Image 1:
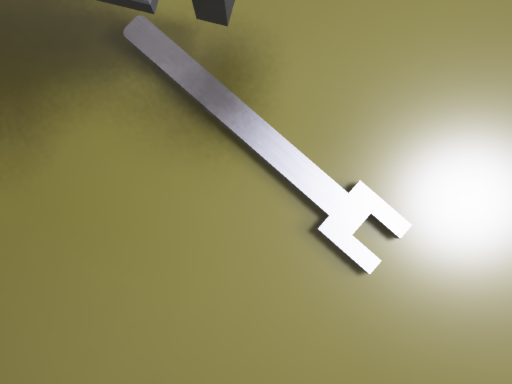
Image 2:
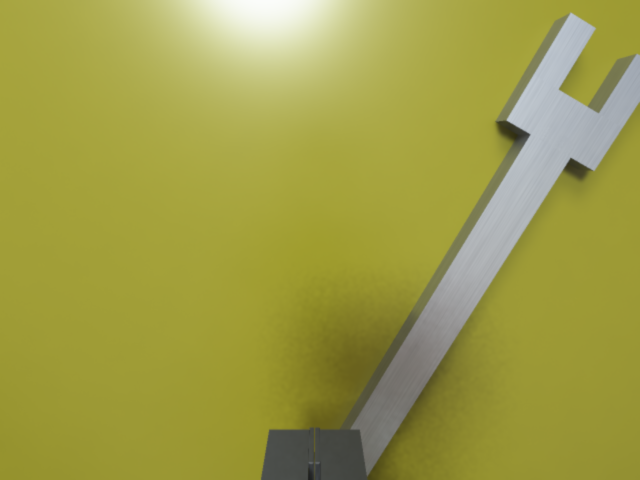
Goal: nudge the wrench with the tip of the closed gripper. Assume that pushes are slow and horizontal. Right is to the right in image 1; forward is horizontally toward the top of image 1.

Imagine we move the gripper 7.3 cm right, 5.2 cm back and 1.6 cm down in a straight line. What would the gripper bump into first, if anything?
Nothing
